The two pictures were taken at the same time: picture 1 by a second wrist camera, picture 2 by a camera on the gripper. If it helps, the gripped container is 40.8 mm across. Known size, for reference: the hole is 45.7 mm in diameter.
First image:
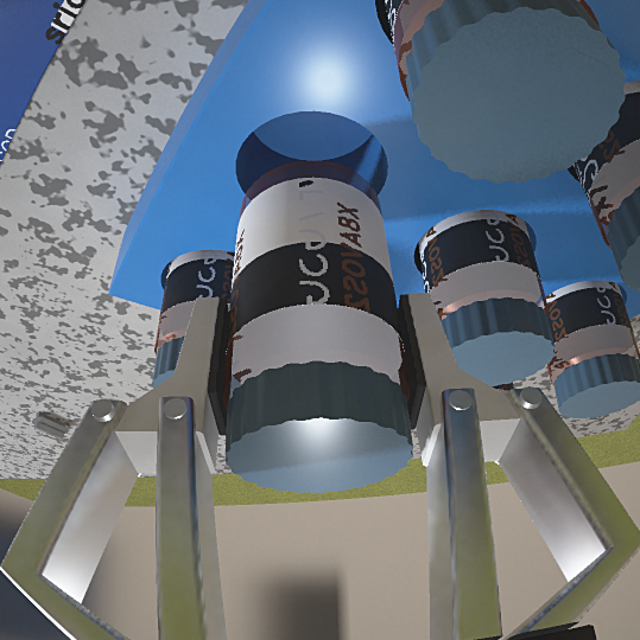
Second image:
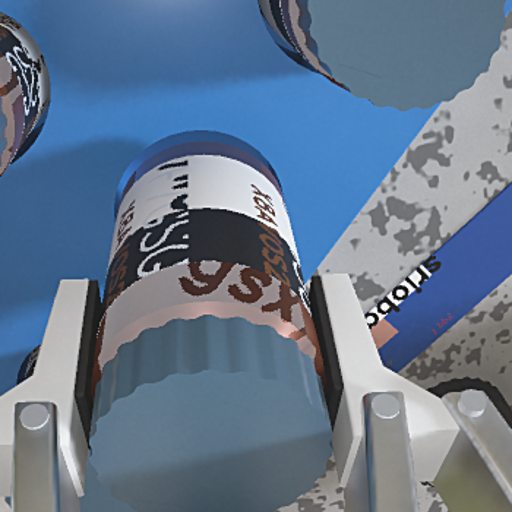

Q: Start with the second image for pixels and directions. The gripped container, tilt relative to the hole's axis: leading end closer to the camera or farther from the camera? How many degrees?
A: closer, 6.1 deg
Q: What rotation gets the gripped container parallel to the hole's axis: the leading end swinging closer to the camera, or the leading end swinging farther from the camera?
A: farther
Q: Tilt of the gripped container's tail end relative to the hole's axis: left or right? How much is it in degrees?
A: left, 2.4 deg
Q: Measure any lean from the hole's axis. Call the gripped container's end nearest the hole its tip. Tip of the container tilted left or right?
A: Right
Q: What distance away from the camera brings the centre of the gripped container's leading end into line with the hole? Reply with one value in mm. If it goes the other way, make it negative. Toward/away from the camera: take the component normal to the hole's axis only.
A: 5
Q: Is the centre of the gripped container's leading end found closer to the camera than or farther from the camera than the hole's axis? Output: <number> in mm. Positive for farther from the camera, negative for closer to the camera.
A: -5
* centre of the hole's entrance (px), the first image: [311, 172]
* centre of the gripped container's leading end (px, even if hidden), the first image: [310, 213]
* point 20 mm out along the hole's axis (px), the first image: [310, 220]
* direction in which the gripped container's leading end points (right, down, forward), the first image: [-0.08, -0.81, 0.58]
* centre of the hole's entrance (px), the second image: [199, 211]
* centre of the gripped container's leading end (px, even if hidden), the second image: [201, 213]
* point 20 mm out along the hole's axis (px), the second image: [203, 244]
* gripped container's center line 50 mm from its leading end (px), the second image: [206, 348]
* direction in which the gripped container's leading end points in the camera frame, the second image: [-0.09, -0.65, 0.76]
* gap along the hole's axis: 13 mm
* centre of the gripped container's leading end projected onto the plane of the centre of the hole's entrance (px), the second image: [199, 194]
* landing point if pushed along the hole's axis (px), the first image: [311, 184]
